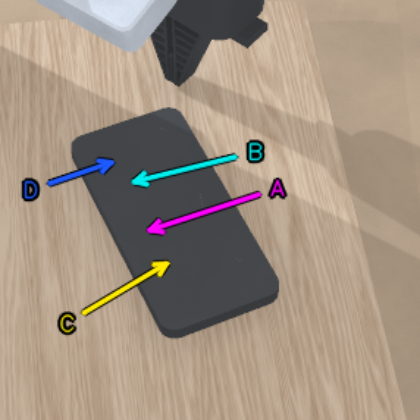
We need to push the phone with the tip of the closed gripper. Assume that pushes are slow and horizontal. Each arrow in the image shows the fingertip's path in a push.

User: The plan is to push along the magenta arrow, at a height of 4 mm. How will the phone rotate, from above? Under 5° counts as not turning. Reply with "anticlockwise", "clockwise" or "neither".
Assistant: clockwise
